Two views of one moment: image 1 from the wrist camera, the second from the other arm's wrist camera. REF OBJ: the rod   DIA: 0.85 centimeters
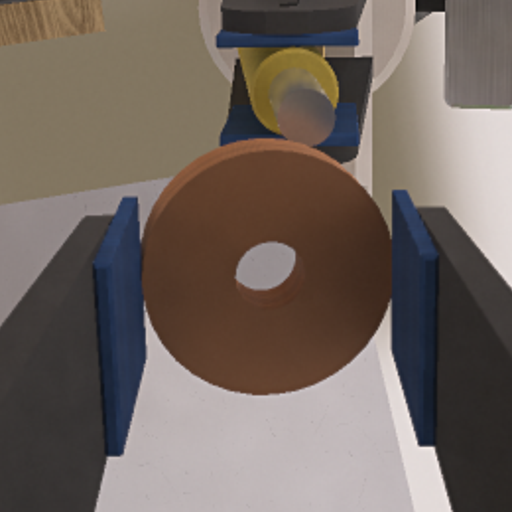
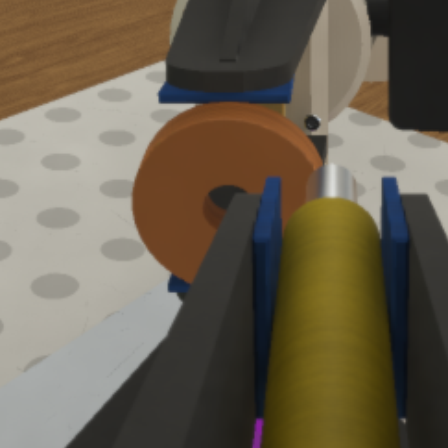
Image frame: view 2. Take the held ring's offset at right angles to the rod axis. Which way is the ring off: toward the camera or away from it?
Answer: Away from the camera, 9.8 mm.
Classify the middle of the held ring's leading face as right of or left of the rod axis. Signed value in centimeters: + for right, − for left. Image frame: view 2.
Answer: -1.71
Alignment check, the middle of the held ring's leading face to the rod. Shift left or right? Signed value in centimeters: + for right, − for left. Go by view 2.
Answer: 1.71
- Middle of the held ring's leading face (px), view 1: (262, 258)
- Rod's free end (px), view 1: (306, 118)
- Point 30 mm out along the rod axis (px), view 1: (328, 163)
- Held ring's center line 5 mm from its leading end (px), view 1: (267, 268)
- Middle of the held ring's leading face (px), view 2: (229, 209)
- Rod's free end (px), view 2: (331, 188)
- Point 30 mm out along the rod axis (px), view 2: (331, 132)
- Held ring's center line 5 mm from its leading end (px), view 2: (231, 196)
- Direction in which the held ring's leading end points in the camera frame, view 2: [0.00, 0.44, -0.90]
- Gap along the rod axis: 0.88 cm
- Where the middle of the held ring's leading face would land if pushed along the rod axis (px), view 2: (224, 228)
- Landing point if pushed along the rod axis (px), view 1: (259, 240)
